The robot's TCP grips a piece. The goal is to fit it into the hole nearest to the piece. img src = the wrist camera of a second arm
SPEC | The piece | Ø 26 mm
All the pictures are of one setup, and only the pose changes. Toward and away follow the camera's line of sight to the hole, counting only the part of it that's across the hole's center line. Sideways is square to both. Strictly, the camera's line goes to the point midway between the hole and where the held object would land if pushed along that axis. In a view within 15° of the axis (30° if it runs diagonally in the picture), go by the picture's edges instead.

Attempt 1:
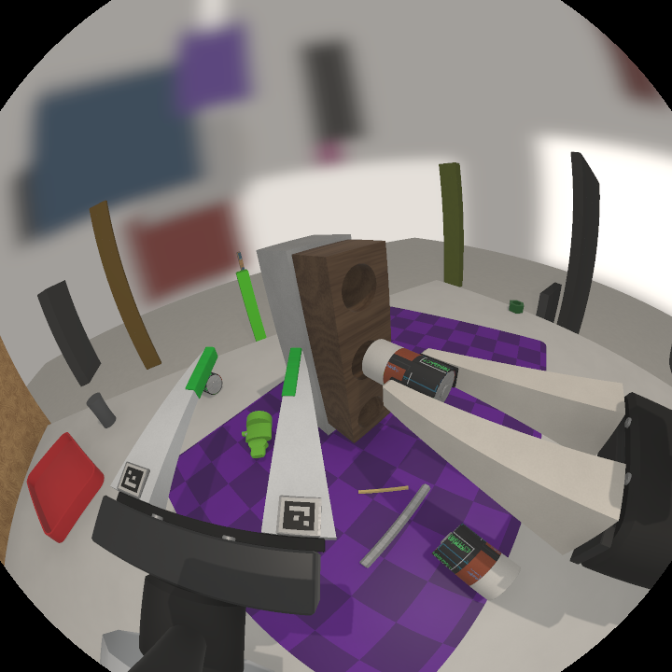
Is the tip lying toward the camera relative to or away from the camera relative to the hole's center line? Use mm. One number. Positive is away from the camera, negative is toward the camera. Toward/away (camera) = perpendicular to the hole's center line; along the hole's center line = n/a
4.2

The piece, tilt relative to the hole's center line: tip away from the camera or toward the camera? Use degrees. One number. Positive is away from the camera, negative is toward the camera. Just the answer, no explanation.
-1
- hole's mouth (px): (367, 360)
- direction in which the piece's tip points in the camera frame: [-0.65, -0.31, 0.69]
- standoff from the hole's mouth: 2.3 mm

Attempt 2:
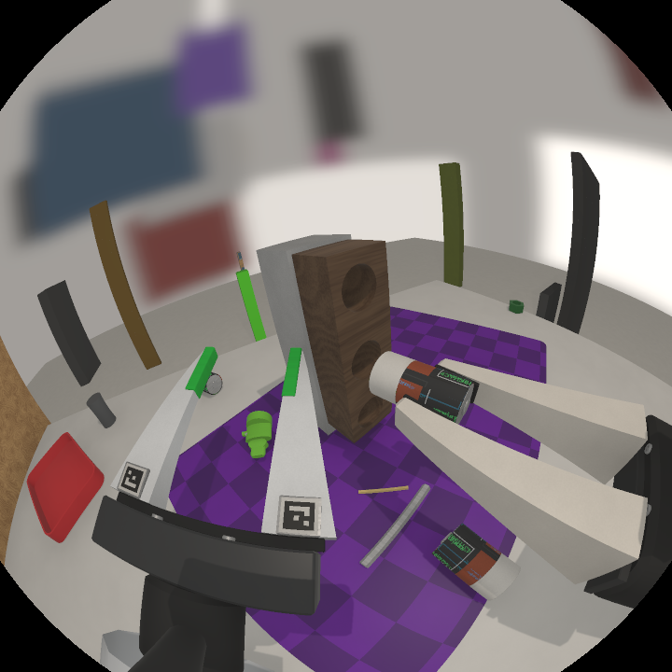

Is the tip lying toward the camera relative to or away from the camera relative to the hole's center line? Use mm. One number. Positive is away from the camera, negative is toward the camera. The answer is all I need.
-6.9

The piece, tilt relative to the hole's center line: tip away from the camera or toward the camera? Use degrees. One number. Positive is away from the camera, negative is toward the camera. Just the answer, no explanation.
-4
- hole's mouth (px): (367, 360)
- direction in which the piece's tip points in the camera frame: [-0.72, -0.26, 0.64]
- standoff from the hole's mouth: 18.5 mm

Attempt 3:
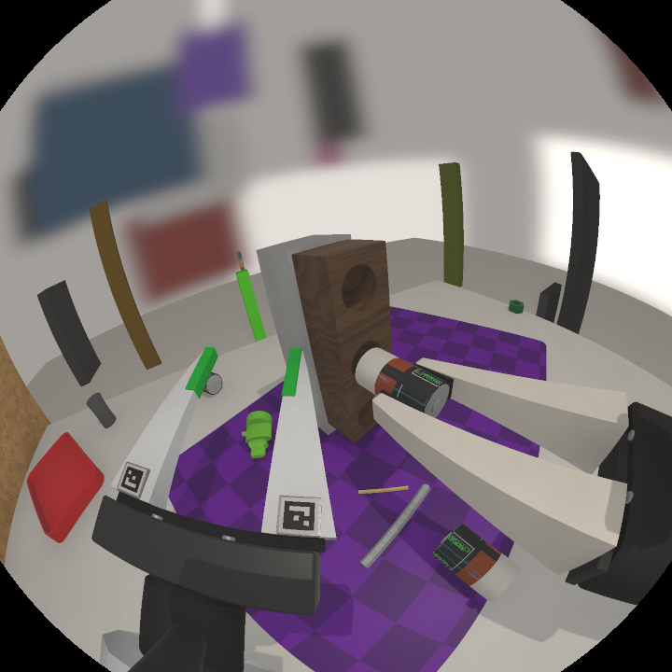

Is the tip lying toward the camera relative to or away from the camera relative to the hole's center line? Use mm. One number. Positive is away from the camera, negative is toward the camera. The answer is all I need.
1.1

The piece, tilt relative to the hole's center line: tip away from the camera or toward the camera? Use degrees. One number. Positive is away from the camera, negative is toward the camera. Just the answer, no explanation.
3
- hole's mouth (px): (367, 360)
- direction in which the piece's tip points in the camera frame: [-0.60, -0.32, 0.74]
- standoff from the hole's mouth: 3.9 mm
